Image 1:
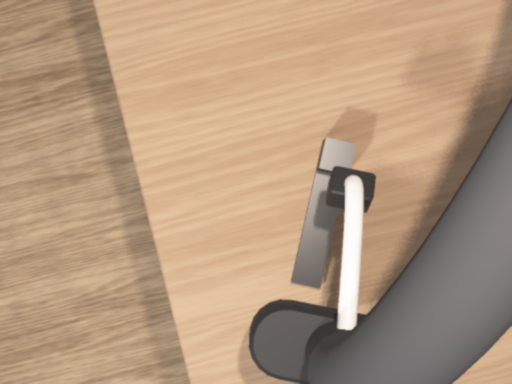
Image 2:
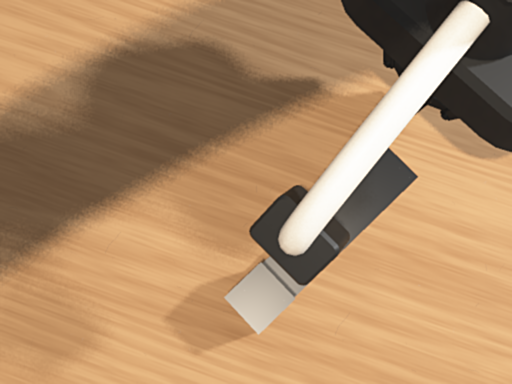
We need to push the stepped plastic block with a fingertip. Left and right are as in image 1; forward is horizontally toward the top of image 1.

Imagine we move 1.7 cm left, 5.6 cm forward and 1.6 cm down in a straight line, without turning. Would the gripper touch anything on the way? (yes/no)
yes
